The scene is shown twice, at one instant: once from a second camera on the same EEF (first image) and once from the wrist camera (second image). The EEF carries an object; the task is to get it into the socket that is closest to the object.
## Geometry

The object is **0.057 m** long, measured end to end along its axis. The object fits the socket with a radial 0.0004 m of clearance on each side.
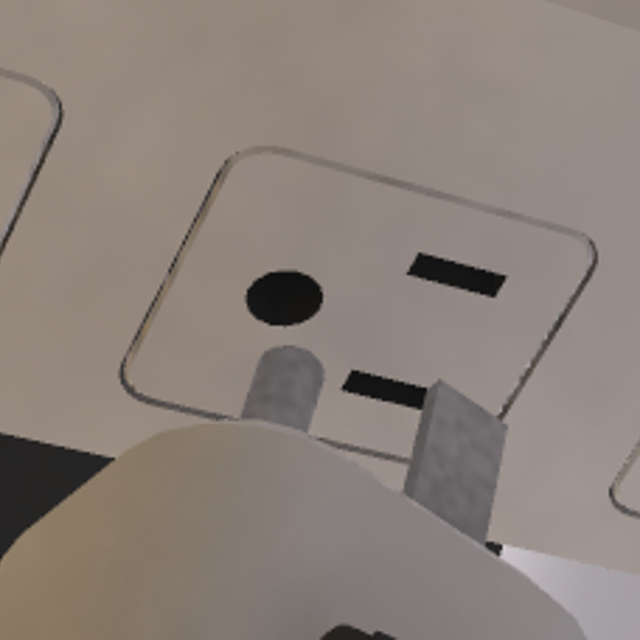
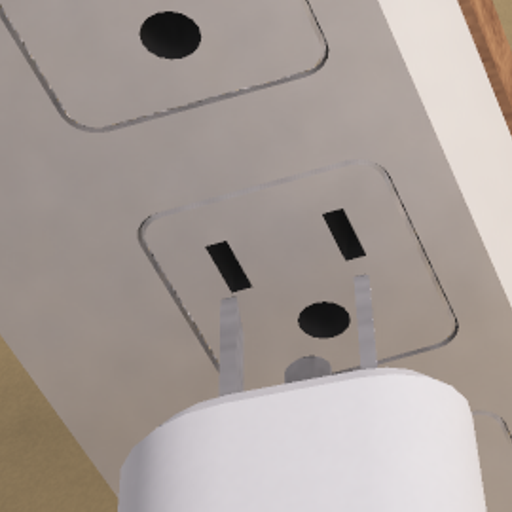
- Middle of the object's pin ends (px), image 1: [357, 407]
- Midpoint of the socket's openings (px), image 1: [359, 317]
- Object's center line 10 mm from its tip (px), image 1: [324, 529]
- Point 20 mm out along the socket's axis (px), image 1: [351, 551]
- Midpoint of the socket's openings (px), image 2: [304, 283]
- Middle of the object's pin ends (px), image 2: [302, 333]
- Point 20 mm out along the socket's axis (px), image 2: [279, 444]
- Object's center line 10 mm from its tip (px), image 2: [306, 423]
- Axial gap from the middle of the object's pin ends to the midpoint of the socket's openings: 7 mm
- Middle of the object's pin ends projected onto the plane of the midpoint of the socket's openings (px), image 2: [311, 278]
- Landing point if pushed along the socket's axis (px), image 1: [360, 327]
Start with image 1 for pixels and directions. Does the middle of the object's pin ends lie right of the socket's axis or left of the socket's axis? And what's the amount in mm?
0 mm
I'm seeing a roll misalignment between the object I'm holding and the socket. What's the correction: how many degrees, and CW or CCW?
16° CCW
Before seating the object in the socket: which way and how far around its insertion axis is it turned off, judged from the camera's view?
clockwise 16°
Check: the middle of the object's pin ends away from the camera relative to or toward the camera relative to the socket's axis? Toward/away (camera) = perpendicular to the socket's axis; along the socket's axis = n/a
Away
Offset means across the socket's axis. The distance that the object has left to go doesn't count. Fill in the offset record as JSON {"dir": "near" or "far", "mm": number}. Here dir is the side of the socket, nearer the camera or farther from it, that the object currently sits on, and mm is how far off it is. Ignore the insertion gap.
{"dir": "far", "mm": 1}
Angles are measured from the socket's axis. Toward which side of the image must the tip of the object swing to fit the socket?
Left
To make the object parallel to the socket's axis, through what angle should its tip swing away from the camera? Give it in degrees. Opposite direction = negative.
+1
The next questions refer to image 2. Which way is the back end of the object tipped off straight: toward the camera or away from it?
The back end is tipped away from the camera.
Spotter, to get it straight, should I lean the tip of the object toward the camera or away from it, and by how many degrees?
Away from the camera, 6°
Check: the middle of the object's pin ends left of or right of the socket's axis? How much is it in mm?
1 mm right
